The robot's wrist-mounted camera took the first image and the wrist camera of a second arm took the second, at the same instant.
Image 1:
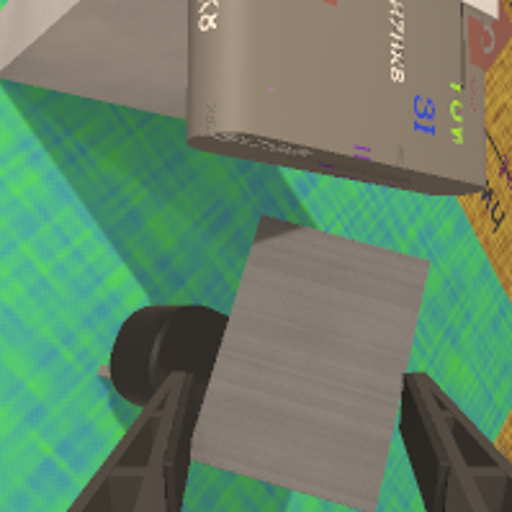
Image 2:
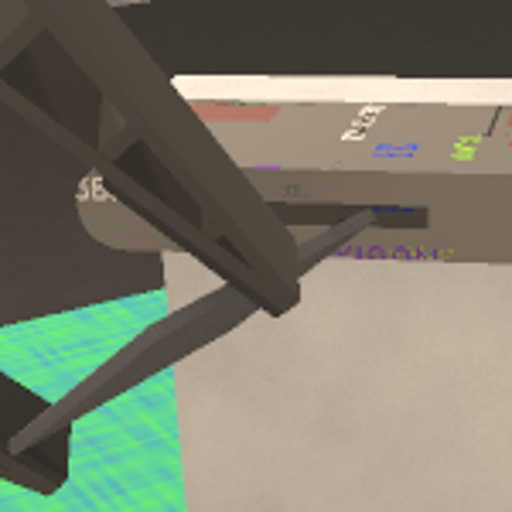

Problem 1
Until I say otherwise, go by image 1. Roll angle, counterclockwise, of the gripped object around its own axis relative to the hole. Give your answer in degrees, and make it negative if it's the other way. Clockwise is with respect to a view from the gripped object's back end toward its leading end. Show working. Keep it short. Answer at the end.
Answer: Across its leading end, its midline runs from (261, 215) to (429, 262)
Matched to the hole, that would run from (283, 198) to (397, 273)
So it's rolled about 39° counterclockwise
=> 39
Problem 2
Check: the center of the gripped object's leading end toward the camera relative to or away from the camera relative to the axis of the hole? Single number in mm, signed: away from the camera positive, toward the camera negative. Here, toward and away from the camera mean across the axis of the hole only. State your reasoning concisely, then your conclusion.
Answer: Image 1: leading end at (344, 238), hole at (359, 170)
Image 2: leading end at (297, 271), hole at (311, 214)
Let g be the gap along the axis, d the offset away from image 1's camera, and s the offset to the right in image 1
s ≈ -3.7 mm
In image 1 it looks 16.8 mm out along the axis: 0.98 g + 0.22 d = 16.8
In image 2 it looks 3.8 mm across the axis (right is positive): 0.99 d + 0.15 s = 3.8
Solving: g = 16.2 mm, d = 4.4 mm
=> 4.4
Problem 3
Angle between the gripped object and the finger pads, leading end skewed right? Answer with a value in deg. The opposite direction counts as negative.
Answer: 16
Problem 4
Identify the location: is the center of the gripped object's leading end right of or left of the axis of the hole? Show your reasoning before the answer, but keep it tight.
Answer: Leading end at (344, 238), hole at (359, 170)
Gap along the axis ≈ 16.2 mm
Pushed straight in, it lands at (344, 175)
Its miss has a component of 15.1 px left
Scale that way ≈ 4.05 px/mm
Offset = 15.1 / 4.05 = 3.7 mm
=> left
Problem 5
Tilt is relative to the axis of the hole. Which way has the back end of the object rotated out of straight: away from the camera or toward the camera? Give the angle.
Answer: Toward the camera, 16°
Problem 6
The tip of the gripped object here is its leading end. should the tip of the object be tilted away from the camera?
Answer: no
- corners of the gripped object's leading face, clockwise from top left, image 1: (261, 213), (430, 260), (428, 263), (261, 217)
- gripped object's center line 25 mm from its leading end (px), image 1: (319, 332)
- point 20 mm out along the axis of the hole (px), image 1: (360, 252)
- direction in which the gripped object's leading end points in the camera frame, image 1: [0.27, -0.91, 0.30]
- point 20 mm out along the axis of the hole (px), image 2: (287, 249)
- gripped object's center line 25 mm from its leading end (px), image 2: (217, 316)
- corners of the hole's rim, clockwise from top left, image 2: (197, 199), (428, 206), (428, 229), (199, 221)
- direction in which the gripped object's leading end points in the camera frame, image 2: [0.54, -0.38, 0.75]
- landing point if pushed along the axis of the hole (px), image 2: (316, 242)
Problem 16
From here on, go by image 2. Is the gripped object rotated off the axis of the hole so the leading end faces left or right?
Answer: right
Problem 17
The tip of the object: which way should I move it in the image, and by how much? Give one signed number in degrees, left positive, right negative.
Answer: 21°
